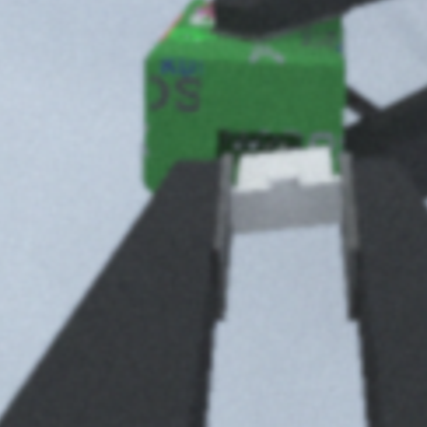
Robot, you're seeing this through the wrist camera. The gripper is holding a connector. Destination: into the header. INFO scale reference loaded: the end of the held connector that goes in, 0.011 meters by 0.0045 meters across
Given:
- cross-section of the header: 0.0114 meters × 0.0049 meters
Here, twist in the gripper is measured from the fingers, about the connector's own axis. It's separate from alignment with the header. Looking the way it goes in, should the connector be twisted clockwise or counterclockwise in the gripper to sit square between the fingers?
It should be twisted clockwise in the gripper.
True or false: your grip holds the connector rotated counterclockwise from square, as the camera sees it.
True
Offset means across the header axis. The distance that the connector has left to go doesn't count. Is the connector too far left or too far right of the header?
right
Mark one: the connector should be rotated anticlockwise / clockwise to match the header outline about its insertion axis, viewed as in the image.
clockwise
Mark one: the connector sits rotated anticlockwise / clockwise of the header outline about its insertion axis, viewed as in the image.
anticlockwise
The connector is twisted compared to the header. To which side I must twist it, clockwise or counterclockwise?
Clockwise
